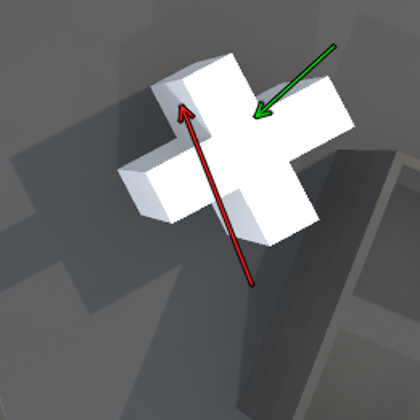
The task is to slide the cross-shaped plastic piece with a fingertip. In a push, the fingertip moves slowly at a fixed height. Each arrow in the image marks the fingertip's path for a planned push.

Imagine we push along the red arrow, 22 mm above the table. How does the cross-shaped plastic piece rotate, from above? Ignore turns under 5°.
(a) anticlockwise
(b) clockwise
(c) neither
b
